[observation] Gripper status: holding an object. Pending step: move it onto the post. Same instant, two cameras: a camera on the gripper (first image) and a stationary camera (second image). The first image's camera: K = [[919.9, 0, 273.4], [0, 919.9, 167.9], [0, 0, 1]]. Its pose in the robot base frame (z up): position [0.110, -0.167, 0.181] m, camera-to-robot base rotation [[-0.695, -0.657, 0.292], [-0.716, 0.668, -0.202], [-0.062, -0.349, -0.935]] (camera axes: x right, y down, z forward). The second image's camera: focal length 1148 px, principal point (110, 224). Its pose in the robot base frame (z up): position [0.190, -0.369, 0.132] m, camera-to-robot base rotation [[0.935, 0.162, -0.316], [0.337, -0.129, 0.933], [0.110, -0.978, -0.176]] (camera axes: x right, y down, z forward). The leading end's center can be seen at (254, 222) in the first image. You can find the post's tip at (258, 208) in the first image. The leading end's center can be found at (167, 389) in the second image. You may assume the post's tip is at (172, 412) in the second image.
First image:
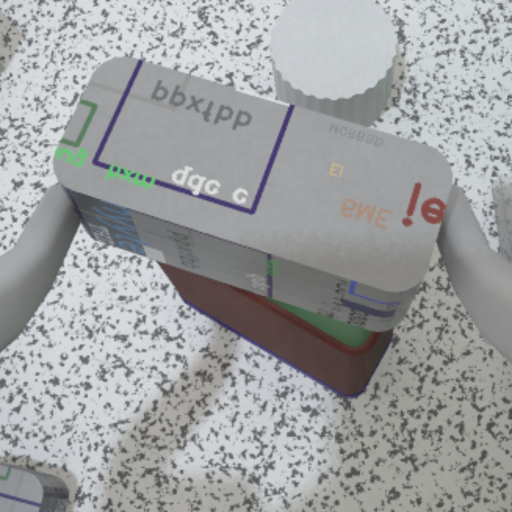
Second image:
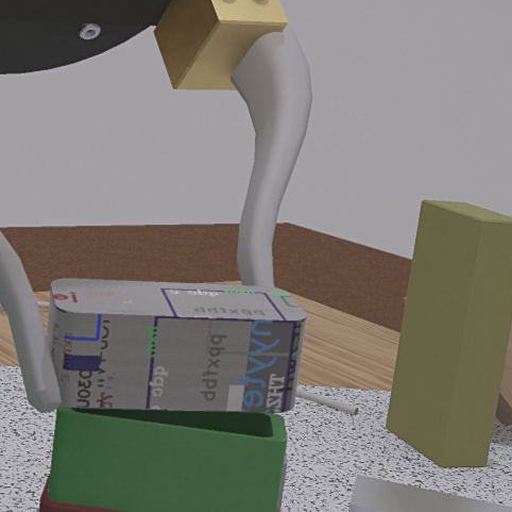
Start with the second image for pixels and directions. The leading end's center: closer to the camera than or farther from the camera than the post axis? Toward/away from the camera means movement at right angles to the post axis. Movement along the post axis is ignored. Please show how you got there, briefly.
The second image: leading end at (167, 389), post at (172, 412)
The first image: leading end at (254, 222), post at (258, 208)
Let g be the gap along the axis, d the offset away from the second image's camera, and s the offset to the right in the second image
s ≈ -1.3 mm
In the second image it looks 3.8 mm out along the axis: 0.95 g + 0.32 d = 3.8
In the first image it looks -1.5 mm out along the axis: 0.32 g - 0.67 d + 0.67 s = -1.5
Solving: g = 3.2 mm, d = 2.5 mm
So: farther

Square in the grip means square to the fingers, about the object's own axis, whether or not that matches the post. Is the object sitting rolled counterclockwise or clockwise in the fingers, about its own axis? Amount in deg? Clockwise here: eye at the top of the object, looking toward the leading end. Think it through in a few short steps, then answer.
Across its leading end, its midline runs from (46, 386) to (285, 393)
Square in the fingers, that would run from (55, 403) to (269, 377)
So it's rolled about 19° clockwise
So: clockwise, 19°

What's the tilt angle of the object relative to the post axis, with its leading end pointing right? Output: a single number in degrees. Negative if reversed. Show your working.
Leading end at (167, 389)
10 mm back along its center line: (173, 335)
If it were straight, that would be at (174, 334)
The difference has a component of 1.1 px left
At about 5.84 px/mm, that's 1.1 / 5.84 = 0.2 mm
Its top leans asin(0.2 / 10) = 1° that way, so its leading end points right
So: 1

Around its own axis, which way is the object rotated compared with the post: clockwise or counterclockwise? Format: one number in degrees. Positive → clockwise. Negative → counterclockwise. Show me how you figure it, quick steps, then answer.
Across its leading end, its midline runs from (46, 386) to (285, 393)
Matched to the post, that would run from (47, 375) to (290, 403)
So it's rolled about 12° counterclockwise
So: -12

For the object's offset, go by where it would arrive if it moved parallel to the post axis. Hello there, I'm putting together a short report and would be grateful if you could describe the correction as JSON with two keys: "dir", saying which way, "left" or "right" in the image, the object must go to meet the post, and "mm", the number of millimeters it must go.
{"dir": "right", "mm": 1.3}

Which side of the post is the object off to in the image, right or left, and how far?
Left, 1.3 mm

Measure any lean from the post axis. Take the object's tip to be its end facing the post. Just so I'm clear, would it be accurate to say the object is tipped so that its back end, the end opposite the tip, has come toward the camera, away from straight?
Yes

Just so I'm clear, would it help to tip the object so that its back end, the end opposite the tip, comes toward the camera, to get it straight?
No

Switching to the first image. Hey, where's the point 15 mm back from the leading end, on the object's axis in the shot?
(252, 173)

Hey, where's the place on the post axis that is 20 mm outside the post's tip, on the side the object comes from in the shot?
(244, 152)

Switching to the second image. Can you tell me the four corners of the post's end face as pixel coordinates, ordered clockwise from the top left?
(65, 385), (283, 414), (288, 442), (55, 411)

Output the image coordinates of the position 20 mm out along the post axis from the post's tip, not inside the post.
(186, 299)

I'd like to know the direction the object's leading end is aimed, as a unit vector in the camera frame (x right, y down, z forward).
[-0.08, 0.96, 0.26]

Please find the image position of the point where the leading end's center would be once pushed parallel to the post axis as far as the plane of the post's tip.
(165, 407)

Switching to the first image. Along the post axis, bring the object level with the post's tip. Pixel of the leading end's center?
(256, 229)

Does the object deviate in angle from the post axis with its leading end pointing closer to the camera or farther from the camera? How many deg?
closer, 3°
